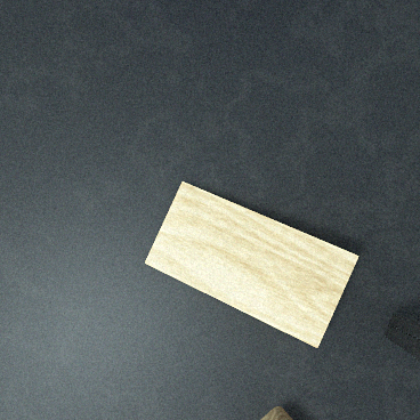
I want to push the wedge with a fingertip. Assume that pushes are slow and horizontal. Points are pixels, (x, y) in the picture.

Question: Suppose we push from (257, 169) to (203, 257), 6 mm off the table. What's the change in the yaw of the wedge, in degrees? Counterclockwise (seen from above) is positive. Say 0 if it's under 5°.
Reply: 37

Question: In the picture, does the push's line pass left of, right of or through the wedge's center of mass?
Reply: Left of it

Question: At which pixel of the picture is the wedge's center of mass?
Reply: (266, 269)

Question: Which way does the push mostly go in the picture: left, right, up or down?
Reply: down
